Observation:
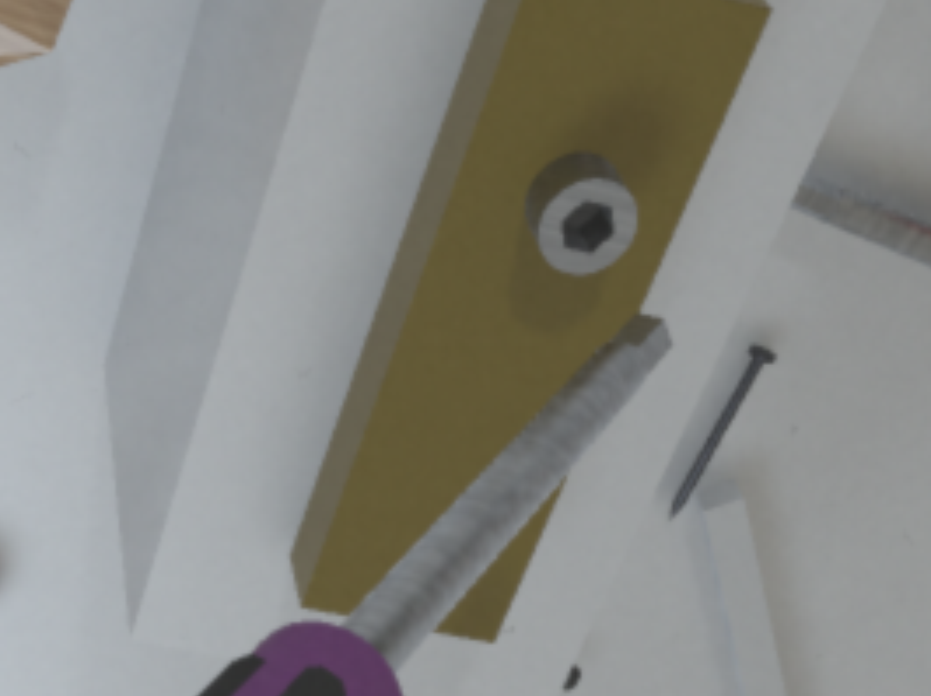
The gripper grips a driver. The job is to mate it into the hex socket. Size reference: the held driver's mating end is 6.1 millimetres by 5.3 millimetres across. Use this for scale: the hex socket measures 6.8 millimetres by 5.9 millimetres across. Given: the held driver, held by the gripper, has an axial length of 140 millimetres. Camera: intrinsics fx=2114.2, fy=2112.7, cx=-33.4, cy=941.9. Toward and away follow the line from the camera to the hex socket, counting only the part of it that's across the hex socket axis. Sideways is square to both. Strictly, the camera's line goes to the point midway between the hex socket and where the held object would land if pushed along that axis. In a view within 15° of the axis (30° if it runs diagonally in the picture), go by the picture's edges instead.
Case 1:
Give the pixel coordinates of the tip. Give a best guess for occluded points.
[646, 338]
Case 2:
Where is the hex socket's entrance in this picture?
[587, 227]
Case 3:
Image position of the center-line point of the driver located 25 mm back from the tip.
[570, 422]
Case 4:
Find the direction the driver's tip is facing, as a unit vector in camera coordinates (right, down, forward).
[0.51, -0.53, 0.68]
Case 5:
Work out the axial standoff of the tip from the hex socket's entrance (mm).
29
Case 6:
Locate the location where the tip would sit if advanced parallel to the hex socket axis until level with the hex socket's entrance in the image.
[586, 227]
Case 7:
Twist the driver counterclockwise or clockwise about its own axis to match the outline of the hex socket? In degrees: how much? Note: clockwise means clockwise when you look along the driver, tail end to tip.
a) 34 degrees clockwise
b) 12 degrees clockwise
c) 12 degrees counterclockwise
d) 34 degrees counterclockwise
b
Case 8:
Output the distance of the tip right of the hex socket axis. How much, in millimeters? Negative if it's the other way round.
0
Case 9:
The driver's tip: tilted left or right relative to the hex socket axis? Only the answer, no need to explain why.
Right
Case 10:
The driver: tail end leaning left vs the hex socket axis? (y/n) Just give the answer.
Yes
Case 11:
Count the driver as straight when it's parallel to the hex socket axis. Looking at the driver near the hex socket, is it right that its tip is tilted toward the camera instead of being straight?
No
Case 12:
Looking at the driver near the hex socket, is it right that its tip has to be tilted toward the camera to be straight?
Yes
